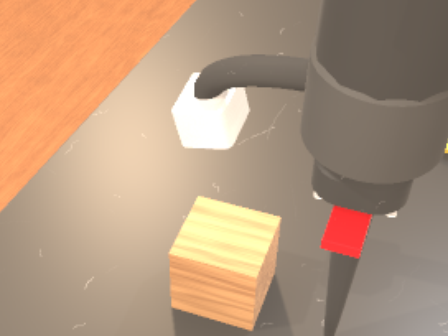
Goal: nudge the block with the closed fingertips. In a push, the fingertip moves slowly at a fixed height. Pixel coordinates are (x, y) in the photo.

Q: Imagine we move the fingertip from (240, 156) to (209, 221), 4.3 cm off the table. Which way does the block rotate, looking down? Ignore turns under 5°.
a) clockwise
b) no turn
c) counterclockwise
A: c
